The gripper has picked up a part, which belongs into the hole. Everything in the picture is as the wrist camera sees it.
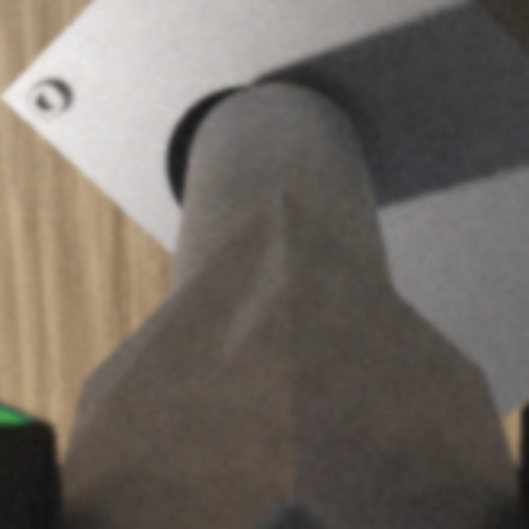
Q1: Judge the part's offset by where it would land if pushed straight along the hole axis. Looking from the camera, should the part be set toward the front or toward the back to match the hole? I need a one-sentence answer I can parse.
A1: It should be set toward the back.
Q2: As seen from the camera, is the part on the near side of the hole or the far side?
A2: near
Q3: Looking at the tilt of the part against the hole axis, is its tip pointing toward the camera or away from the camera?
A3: Away
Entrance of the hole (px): (251, 168)
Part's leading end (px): (277, 166)
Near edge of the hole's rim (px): (275, 88)
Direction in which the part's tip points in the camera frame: [-0.02, -0.26, 0.97]
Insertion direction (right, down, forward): [0.10, -0.27, 0.96]
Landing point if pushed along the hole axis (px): (280, 155)
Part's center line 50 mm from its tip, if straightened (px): (230, 331)
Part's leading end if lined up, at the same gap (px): (247, 179)
